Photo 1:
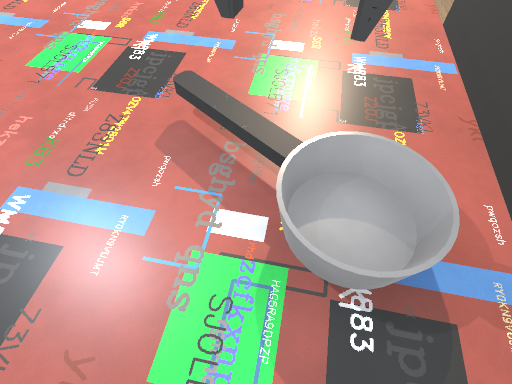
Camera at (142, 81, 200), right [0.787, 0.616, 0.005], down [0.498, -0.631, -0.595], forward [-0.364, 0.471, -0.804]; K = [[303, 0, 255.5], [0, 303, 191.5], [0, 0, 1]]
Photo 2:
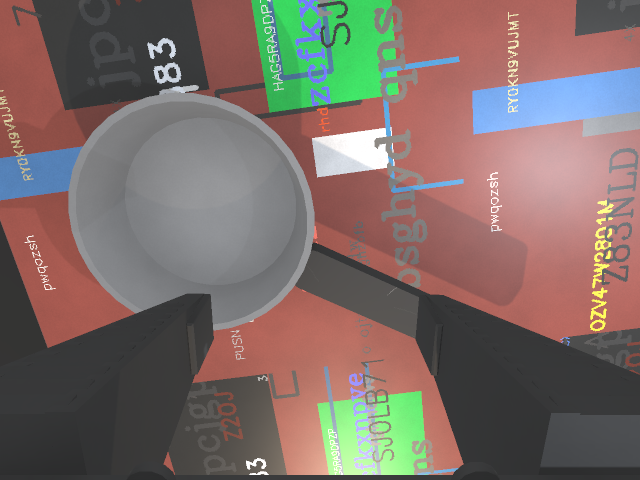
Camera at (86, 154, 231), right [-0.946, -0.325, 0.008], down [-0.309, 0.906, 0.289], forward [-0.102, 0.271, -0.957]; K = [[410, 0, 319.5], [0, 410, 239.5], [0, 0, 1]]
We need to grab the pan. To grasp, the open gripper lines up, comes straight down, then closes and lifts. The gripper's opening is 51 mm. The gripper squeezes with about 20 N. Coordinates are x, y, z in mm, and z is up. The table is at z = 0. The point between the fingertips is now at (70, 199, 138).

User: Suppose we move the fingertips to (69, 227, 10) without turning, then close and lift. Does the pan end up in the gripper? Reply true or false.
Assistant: false

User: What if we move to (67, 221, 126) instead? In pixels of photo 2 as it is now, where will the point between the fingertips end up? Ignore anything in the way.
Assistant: (302, 364)

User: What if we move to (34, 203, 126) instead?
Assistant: (431, 344)

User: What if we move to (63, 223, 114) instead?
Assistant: (311, 352)

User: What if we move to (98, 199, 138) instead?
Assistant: (205, 283)

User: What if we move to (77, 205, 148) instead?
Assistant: (279, 350)

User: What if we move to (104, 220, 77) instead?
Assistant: (218, 263)

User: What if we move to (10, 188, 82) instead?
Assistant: (472, 269)
